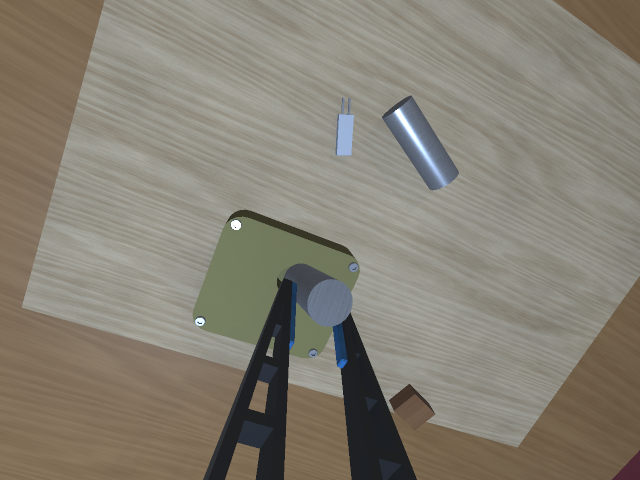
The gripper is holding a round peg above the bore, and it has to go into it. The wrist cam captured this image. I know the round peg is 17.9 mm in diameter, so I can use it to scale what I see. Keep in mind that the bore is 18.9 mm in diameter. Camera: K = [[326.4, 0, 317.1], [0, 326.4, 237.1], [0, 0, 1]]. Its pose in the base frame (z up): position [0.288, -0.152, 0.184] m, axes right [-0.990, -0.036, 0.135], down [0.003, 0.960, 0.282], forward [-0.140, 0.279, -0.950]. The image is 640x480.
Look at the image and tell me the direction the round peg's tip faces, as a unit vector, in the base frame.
[0.14, 0.24, -0.96]
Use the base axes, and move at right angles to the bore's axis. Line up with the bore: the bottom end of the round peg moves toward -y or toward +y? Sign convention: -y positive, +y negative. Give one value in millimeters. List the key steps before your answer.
Move to the right ≈ -3.5 mm, along [-0.98, -0.18, 0.00]
Move away from the viewer ≈ 5.1 mm, along [-0.18, 0.98, 0.00]
y: -3.5 × -0.18 + 5.1 × 0.98 = 5.6 mm
=> -5.6
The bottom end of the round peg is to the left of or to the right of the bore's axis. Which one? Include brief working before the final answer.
Tip at (300, 280), bore at (293, 281)
Gap along the axis ≈ 11.1 mm
Pushed straight in, it lands at (298, 272)
Its miss has a component of 6.5 px to the right
Scale that way ≈ 1.82 px/mm
Offset = 6.5 / 1.82 = 3.6 mm
=> Right
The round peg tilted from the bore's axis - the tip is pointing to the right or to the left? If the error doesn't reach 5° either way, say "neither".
Left
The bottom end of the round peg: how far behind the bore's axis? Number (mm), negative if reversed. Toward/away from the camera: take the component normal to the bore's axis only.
-5.1
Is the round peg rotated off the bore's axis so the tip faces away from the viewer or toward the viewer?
Away
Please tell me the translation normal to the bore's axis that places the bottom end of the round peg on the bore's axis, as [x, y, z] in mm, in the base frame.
[2.5, 5.6, 0.0]
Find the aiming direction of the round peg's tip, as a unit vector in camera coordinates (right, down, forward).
[-0.28, -0.04, 0.96]
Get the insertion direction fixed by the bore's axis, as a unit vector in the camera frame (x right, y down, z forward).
[-0.13, -0.28, 0.95]
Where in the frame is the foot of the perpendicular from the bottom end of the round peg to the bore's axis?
(295, 290)
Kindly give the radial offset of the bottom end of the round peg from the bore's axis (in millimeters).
6.2 mm
